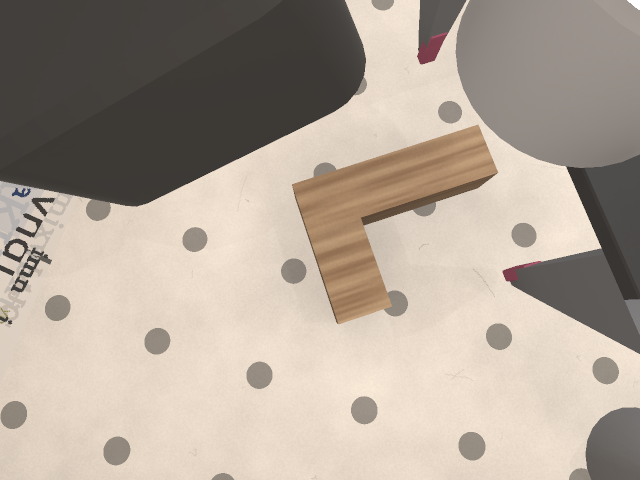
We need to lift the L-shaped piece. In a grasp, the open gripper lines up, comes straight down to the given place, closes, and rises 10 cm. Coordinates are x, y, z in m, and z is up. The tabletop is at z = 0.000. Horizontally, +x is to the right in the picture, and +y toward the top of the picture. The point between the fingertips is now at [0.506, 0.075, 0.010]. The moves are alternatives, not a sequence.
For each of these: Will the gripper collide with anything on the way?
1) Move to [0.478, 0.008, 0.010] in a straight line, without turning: Yes.
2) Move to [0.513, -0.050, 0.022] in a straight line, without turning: Yes.
